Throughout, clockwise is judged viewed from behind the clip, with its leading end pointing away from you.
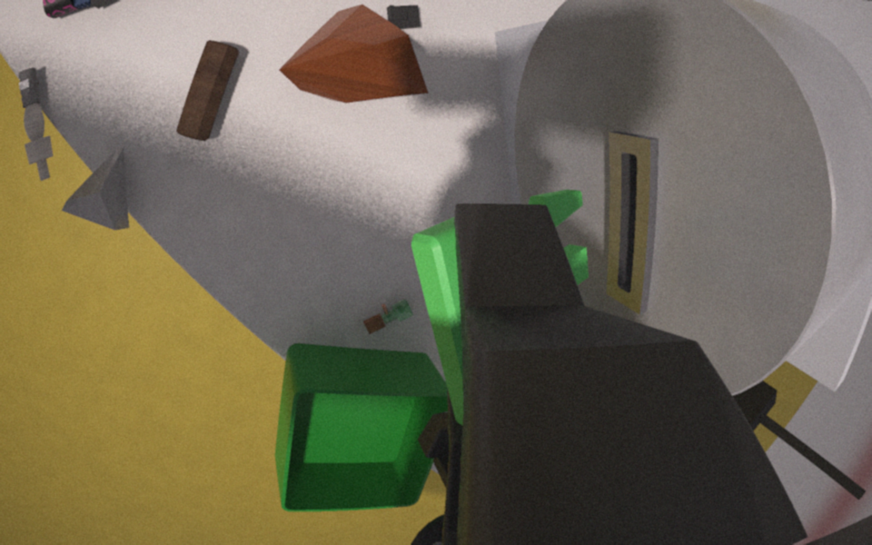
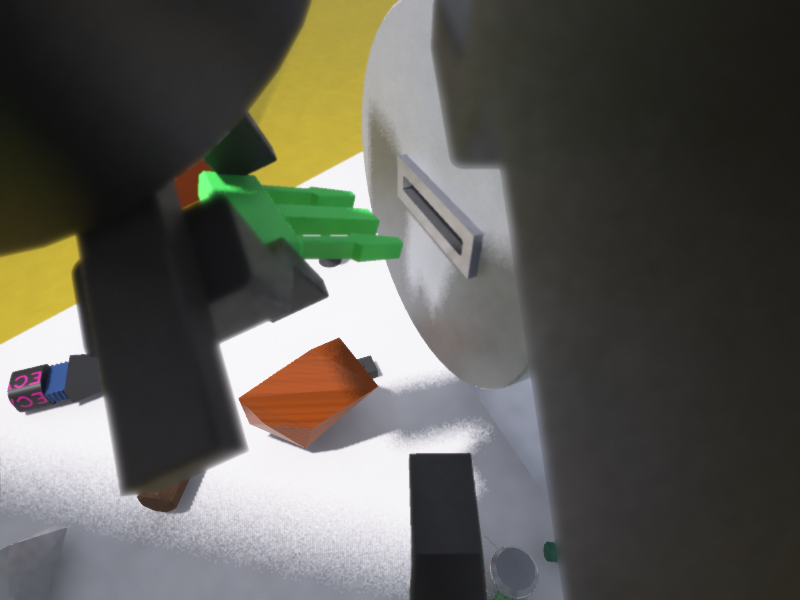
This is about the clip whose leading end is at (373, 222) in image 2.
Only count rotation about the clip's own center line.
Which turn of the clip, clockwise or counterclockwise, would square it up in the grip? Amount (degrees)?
26.9° clockwise

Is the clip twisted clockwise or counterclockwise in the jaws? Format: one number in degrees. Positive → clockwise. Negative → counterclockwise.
-26.9
